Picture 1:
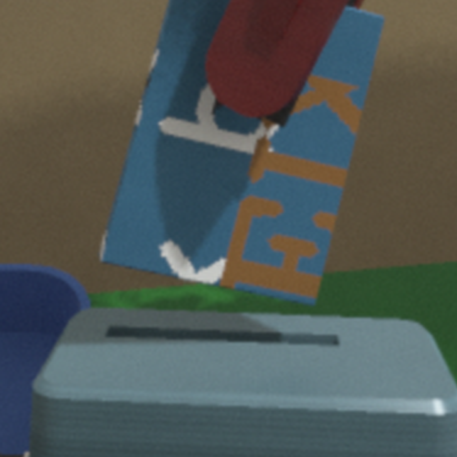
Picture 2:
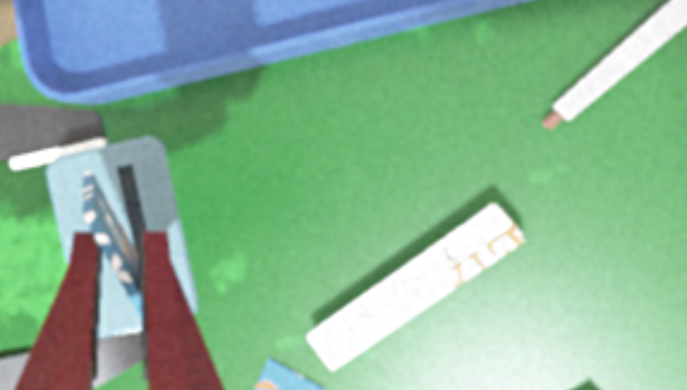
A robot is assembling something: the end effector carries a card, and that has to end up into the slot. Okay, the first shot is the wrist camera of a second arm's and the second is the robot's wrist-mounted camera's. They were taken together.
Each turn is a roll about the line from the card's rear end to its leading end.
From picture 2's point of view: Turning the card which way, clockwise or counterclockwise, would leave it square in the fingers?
clockwise
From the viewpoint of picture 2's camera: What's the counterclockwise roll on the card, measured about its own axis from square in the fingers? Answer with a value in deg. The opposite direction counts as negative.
28
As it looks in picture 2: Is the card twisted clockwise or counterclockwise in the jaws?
counterclockwise
